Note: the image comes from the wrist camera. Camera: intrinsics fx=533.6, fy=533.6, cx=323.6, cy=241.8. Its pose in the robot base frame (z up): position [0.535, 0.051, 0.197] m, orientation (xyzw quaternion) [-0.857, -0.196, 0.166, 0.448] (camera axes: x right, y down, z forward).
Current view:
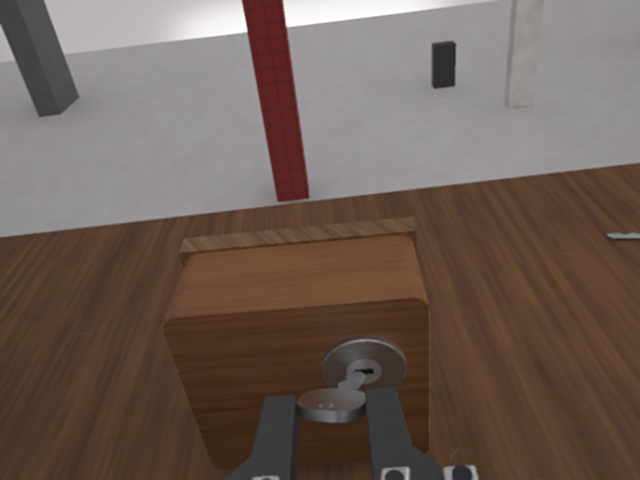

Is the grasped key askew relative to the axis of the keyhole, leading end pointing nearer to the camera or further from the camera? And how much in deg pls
further, 32 deg
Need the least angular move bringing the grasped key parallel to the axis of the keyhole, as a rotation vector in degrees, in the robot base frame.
[28, 16, 14]
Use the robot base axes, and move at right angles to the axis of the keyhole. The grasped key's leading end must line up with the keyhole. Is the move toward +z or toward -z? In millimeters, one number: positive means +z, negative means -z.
0.0
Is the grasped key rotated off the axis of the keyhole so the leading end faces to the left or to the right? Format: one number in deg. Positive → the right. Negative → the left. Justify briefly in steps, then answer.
Leading end at [357, 374]
30 mm back along its center line: [333, 402]
If it were straight, that would be at [363, 451]
The difference has a component of 25.1 px to the left
At about 3.46 px/mm, that's 25.1 / 3.46 = 7.3 mm
Its back end leans asin(7.3 / 30) = 14° that way, so its leading end points to the right
So: 14
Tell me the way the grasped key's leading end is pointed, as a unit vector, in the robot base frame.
[-0.20, 0.83, -0.52]
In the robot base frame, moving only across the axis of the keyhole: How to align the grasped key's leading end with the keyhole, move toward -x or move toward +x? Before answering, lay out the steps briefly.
Move to the right ≈ 2.2 mm, along [0.87, 0.49, -0.01]
Move further from the camera ≈ 0.0 mm, along [-0.01, -0.01, -1.00]
x: 2.2 × 0.87 + 0.0 × -0.01 = 1.9 mm
So: +x
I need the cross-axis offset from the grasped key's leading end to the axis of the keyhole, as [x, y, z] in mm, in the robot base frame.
[1.9, 1.1, 0.0]
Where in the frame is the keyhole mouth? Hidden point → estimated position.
[363, 371]
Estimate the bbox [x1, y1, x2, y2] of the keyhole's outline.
[353, 368, 373, 375]
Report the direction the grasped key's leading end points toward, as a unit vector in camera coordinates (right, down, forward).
[0.29, -0.03, 0.96]
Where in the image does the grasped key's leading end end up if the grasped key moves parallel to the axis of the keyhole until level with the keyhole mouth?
[357, 372]
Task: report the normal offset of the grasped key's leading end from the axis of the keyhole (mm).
2.2 mm
